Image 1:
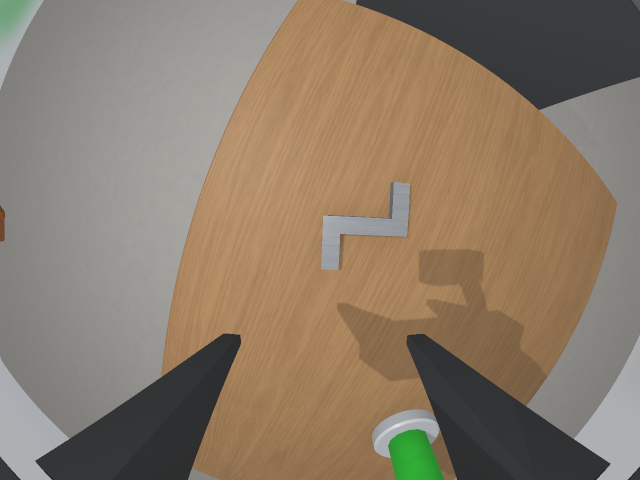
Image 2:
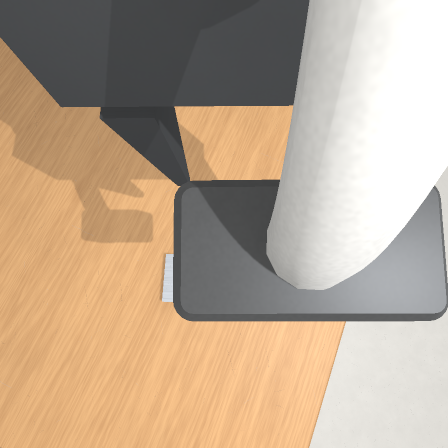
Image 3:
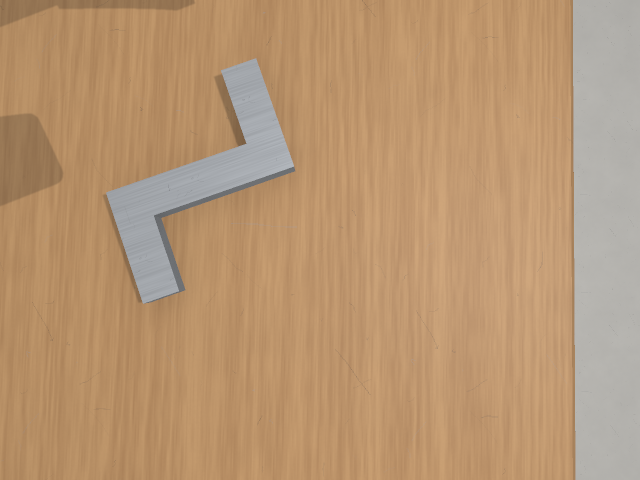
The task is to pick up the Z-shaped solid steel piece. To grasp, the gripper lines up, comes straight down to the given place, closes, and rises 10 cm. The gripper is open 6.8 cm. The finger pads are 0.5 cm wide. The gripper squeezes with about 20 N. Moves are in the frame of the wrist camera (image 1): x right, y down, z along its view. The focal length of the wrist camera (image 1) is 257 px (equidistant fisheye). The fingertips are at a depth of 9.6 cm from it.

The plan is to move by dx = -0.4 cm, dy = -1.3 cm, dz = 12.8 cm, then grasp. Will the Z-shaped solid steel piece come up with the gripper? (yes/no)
no
